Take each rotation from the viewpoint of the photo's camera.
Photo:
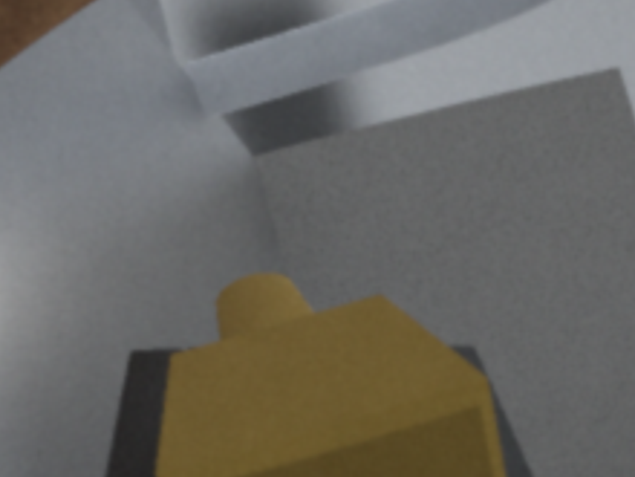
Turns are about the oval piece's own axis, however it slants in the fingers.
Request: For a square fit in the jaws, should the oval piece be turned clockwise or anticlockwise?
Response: clockwise
